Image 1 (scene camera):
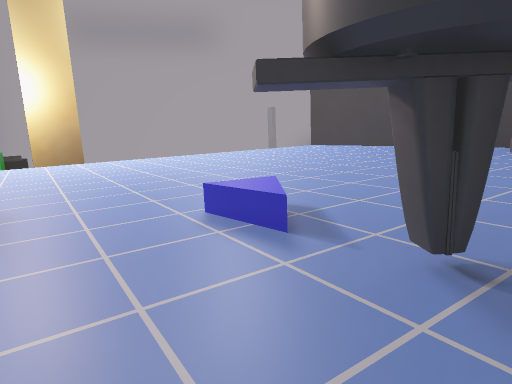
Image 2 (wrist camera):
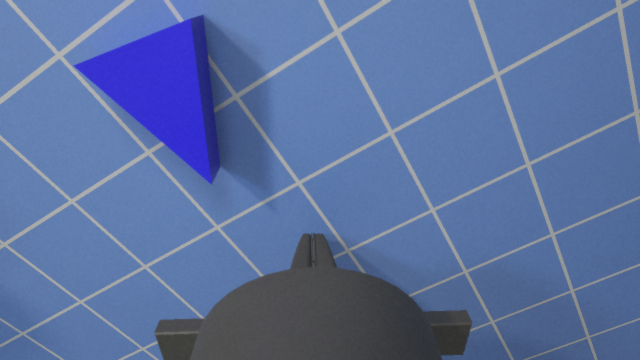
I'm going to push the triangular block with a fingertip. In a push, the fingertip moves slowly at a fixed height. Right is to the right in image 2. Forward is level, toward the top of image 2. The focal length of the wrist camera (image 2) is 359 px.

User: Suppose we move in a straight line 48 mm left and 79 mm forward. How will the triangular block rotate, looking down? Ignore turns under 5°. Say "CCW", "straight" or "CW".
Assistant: straight

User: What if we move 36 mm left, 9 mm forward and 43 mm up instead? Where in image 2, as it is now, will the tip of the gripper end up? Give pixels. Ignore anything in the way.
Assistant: [210, 304]

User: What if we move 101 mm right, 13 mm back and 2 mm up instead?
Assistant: [519, 263]

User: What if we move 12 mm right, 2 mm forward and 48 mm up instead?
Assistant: [350, 327]
